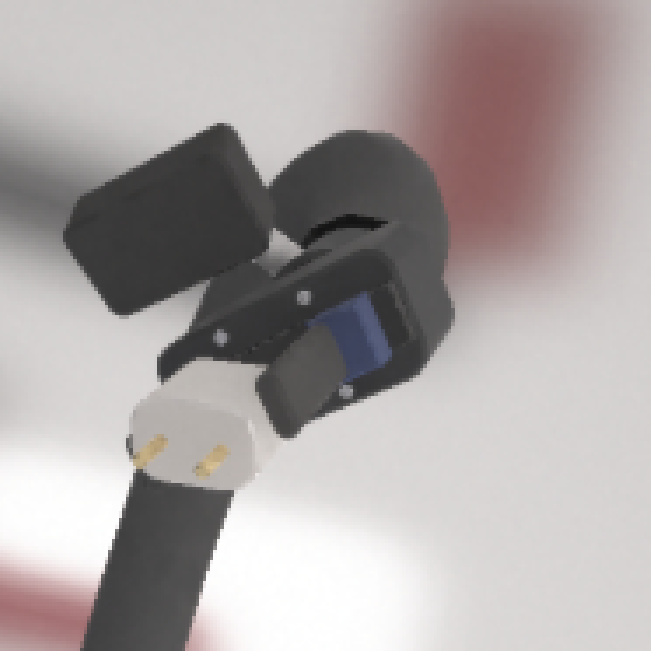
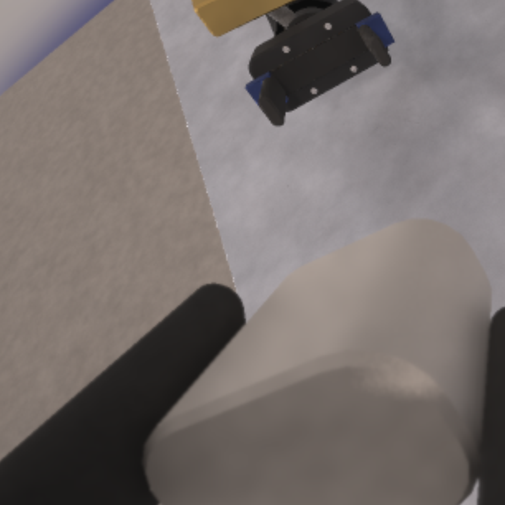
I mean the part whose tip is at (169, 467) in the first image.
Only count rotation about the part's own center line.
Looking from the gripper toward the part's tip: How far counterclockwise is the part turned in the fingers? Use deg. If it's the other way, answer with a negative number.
+29
